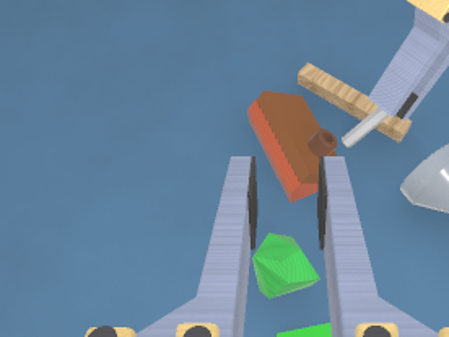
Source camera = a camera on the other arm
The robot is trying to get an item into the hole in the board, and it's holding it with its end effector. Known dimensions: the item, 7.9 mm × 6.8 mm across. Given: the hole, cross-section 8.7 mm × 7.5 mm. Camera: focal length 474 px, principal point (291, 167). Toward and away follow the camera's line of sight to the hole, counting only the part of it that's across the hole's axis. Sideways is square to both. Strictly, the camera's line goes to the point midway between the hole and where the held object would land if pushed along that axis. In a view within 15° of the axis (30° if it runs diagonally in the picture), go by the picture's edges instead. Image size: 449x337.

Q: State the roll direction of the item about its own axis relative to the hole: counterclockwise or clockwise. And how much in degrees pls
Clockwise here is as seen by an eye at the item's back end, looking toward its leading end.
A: Hard to tell from this view: somewhere between 49° clockwise and 8° counterclockwise. I'd look again from closer, or from another side.

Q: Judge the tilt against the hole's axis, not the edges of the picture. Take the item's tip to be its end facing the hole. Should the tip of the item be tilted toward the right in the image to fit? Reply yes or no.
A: yes

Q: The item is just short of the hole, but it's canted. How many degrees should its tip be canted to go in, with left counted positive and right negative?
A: -6°

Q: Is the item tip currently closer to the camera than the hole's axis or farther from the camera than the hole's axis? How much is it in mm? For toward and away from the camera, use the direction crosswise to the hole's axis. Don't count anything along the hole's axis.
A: farther, 8.0 mm

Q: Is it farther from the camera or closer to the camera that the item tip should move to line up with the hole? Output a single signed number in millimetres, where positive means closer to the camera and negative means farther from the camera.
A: 8.0

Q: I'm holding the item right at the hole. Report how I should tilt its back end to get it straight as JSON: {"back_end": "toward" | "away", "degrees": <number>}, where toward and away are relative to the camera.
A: {"back_end": "toward", "degrees": 10}

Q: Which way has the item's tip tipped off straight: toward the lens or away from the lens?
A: Toward the lens, by 10°.

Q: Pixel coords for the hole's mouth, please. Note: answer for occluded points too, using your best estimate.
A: (328, 137)

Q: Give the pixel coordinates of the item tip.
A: (345, 143)

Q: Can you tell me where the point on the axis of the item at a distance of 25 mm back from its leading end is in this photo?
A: (377, 116)

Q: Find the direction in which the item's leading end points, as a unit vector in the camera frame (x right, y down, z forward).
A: [-0.69, 0.59, 0.43]

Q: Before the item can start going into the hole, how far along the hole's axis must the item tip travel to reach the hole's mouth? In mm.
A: 0.8 mm

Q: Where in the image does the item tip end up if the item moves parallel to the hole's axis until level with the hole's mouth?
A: (344, 144)
